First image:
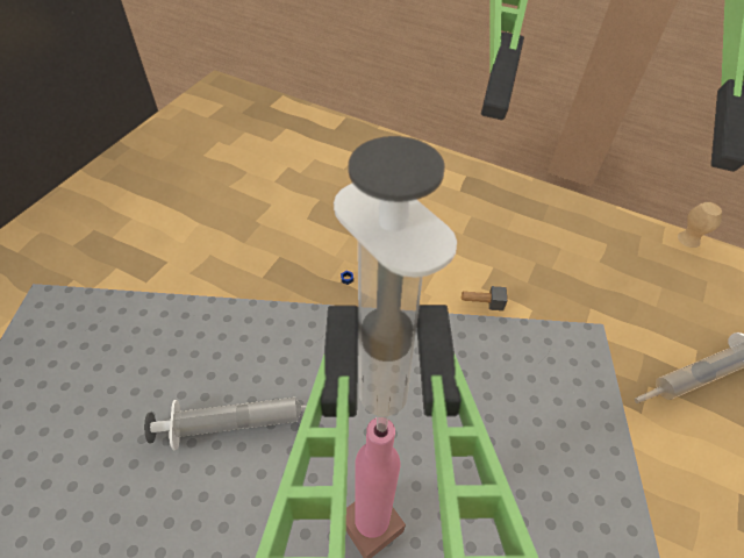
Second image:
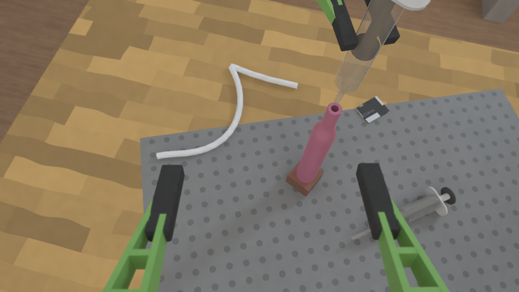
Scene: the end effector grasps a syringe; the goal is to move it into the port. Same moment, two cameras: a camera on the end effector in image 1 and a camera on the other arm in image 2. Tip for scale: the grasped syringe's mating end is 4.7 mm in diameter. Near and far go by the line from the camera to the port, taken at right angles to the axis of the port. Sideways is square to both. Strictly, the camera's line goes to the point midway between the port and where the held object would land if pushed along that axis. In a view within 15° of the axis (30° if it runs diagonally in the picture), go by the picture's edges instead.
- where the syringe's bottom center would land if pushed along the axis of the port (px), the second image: (334, 106)

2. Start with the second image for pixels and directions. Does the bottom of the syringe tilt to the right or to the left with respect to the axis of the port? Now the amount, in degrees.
2 degrees left

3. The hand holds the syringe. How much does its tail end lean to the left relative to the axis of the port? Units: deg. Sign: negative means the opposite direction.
-2
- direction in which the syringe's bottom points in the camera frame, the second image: [-0.08, 0.40, 0.91]
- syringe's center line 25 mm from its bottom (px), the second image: (347, 81)
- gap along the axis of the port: 6.5 mm

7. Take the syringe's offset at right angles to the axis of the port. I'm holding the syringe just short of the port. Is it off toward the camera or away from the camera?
It's off away from the camera.

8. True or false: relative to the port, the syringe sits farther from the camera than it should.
True
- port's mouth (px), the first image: (381, 430)
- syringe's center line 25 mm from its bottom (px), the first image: (383, 392)
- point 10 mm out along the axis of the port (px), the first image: (382, 419)
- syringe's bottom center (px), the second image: (336, 101)

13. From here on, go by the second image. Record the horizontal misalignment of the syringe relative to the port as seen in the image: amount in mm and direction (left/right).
0.9 mm left

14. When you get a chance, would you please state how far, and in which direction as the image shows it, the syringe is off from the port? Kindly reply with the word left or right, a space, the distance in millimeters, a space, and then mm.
left 0.9 mm

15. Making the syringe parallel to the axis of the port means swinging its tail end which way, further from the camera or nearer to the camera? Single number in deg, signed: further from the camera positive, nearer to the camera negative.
1
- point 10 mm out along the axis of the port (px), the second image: (338, 100)
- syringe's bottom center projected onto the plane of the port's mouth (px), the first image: (381, 433)
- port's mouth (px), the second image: (334, 108)
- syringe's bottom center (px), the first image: (381, 426)
